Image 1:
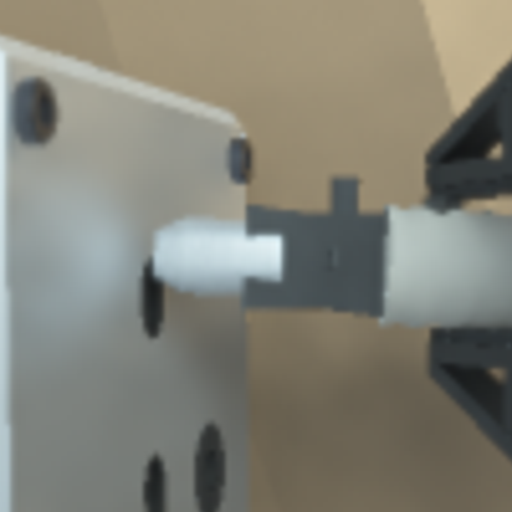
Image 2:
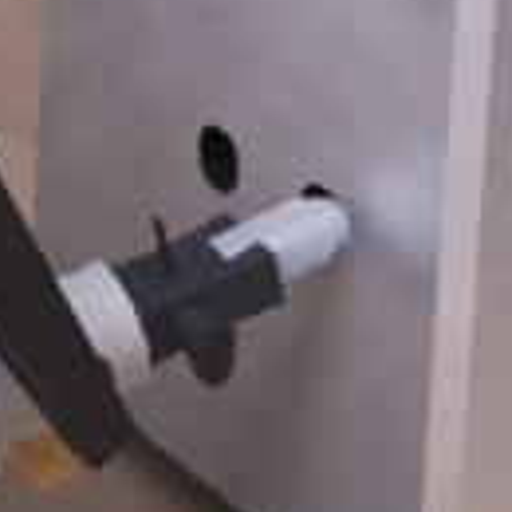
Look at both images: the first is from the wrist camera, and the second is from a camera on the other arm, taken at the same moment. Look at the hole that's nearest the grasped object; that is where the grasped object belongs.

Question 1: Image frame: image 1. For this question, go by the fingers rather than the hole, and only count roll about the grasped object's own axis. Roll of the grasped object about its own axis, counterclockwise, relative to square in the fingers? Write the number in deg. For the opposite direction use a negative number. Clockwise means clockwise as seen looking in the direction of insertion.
-3

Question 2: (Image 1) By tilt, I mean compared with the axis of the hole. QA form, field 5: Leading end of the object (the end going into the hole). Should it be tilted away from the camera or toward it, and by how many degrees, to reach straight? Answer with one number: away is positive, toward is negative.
18°

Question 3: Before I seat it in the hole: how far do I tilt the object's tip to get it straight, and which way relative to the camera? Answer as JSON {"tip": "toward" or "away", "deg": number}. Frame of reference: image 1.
{"tip": "away", "deg": 18}

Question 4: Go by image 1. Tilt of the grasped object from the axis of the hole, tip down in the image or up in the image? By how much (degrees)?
4 degrees up

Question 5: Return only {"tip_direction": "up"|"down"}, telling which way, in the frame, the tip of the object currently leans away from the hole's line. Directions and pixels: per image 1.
{"tip_direction": "up"}

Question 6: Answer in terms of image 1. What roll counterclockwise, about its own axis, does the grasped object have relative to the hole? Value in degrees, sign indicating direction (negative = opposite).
-3

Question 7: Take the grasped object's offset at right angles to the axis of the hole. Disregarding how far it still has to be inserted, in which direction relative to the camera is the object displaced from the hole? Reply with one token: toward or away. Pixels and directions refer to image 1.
toward

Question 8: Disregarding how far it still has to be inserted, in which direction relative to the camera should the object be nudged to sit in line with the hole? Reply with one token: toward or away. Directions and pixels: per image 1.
away

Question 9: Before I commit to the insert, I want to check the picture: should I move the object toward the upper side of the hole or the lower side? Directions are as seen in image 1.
Move it toward the lower side in the picture.

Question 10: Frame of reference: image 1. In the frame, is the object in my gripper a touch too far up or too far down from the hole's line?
up

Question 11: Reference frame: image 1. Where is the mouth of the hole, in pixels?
[152, 298]

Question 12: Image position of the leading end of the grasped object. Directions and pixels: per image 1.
[155, 253]

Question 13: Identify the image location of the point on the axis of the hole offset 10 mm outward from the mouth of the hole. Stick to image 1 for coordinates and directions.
[267, 297]

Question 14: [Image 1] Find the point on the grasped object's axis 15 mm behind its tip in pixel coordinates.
[336, 262]

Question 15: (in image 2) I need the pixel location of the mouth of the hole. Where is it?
[321, 220]

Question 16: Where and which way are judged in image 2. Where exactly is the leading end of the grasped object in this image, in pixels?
[337, 217]

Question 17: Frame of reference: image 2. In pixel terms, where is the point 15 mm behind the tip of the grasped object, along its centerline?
[166, 299]

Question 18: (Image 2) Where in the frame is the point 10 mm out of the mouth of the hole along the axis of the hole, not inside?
[210, 240]

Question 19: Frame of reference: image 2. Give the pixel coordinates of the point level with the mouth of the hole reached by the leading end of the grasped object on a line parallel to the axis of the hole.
[347, 215]

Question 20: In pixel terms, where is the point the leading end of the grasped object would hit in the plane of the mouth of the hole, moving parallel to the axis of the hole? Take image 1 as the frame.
[145, 253]
